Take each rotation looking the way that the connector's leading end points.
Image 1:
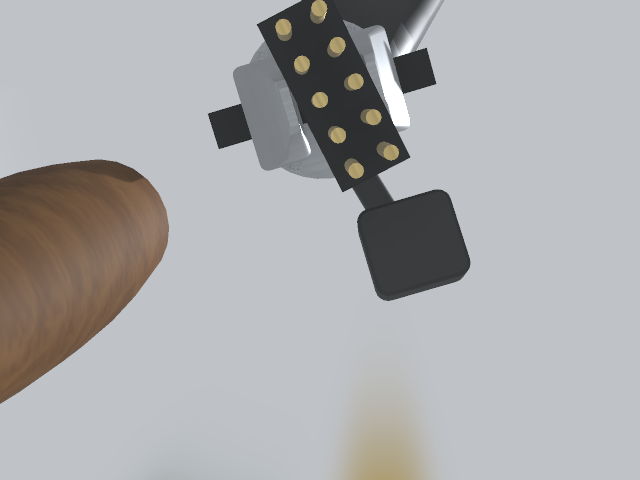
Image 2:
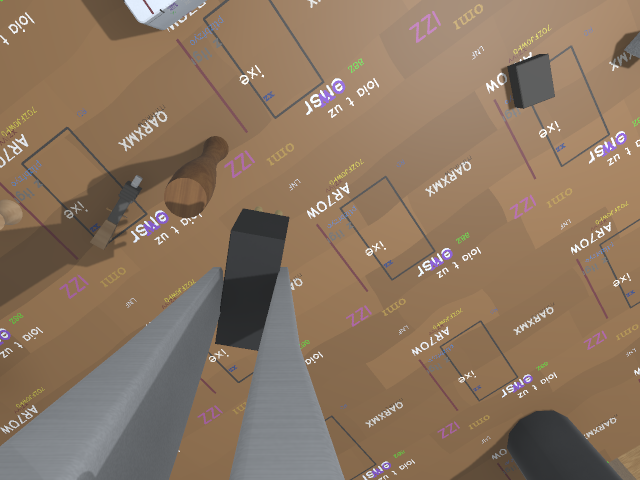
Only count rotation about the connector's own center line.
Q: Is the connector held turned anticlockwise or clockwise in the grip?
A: clockwise
